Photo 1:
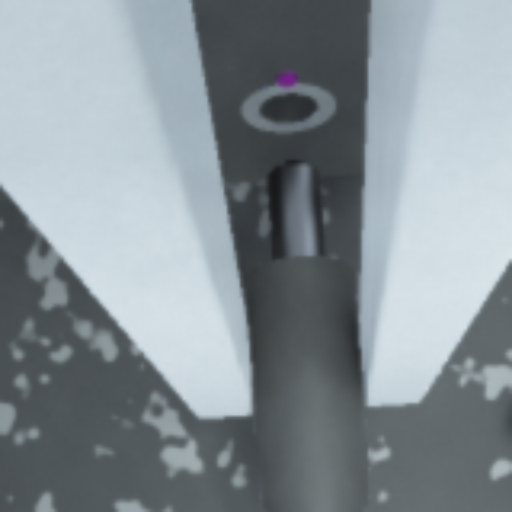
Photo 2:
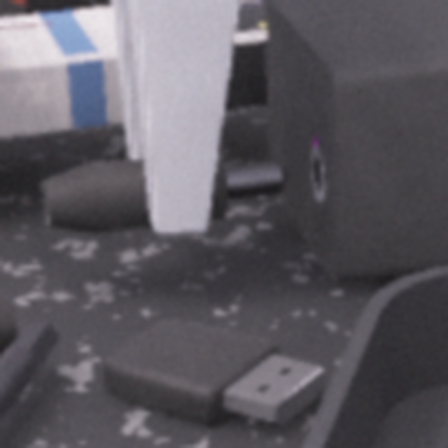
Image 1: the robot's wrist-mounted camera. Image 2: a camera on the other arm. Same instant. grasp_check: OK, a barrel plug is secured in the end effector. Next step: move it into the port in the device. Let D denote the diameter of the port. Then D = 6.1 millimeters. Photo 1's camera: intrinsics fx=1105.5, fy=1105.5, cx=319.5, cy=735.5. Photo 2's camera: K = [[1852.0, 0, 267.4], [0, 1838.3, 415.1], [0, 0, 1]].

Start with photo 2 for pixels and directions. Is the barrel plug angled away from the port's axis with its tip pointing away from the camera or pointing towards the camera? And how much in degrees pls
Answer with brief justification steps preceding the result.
If it were straight, the barrel plug would be seen about 77° from end-on
It's seen about 77° from end-on
Its back end leans 77 - 77 = 0°
Final answer: 0°

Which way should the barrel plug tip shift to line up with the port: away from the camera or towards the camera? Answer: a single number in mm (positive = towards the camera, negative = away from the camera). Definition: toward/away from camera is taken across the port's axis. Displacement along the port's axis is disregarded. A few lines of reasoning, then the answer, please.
Photo 2: tip at (283, 177), port at (318, 174)
Photo 1: tip at (292, 168), port at (288, 108)
Let g be the gap along the axis, d the offset away from photo 2's camera, and s the offset downward in photo 2
s ≈ -0.1 mm
In photo 2 it looks 5.9 mm out along the axis: 0.97 g + 0.24 d = 5.9
In photo 1 it looks 0.0 mm across the axis (right is positive): -0.92 d + 0.38 s = 0.0
Solving: g = 6.1 mm, d = 0.0 mm
Final answer: 0.0
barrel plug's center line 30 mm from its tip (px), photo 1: (312, 462)
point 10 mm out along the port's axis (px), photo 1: (295, 208)
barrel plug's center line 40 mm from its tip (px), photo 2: (48, 203)
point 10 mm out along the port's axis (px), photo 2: (260, 180)
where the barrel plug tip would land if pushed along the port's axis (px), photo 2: (318, 173)
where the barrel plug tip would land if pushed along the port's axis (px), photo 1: (288, 107)
